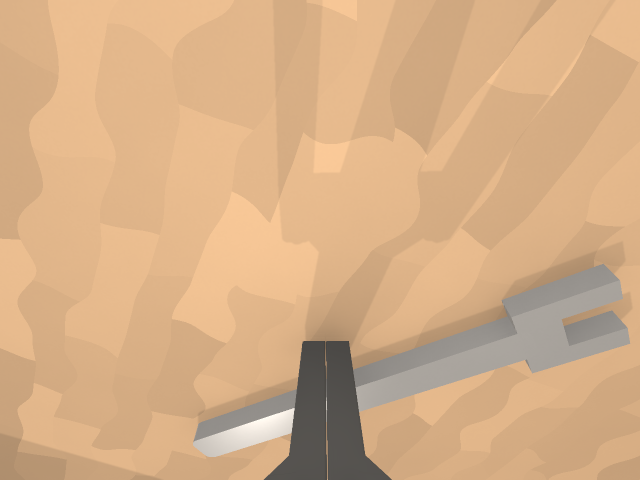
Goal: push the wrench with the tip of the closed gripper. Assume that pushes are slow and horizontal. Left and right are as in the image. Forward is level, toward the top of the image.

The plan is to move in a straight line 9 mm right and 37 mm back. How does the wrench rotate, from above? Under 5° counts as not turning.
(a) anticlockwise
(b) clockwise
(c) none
a

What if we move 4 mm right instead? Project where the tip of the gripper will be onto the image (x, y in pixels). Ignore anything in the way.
(336, 353)
